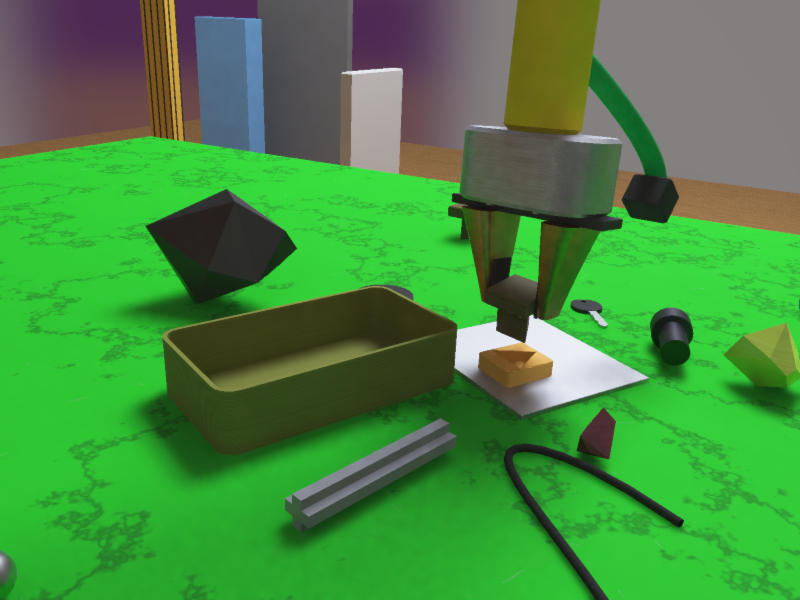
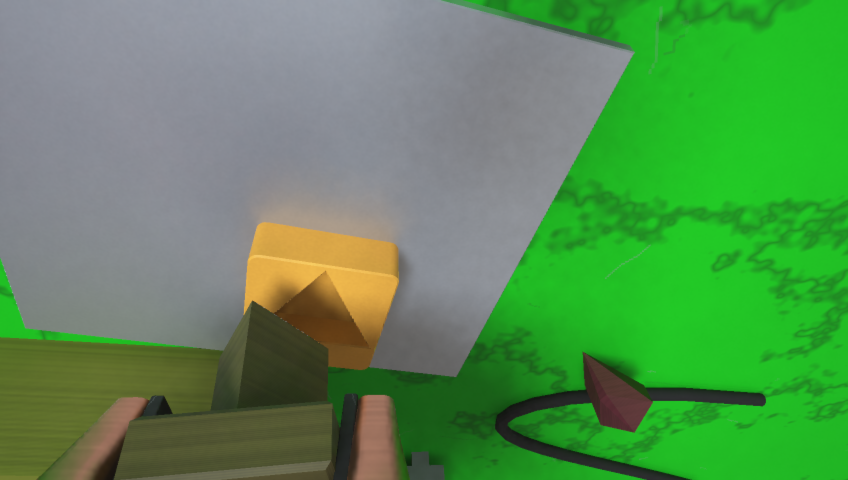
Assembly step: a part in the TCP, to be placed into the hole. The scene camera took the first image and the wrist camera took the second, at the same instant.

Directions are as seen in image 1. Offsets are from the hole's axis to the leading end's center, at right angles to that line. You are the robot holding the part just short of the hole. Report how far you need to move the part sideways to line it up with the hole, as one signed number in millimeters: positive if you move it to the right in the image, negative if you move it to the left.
+1.2 mm

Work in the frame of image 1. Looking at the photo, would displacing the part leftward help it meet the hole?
No

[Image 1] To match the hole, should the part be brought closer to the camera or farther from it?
Closer

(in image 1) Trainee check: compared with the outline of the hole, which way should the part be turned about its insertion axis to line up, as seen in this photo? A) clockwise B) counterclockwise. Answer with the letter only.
A

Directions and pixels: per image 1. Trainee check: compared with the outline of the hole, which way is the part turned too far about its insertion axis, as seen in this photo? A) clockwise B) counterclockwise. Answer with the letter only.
B

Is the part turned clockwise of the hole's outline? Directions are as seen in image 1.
No.

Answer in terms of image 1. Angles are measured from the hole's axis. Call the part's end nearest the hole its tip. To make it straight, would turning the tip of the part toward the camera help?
Yes
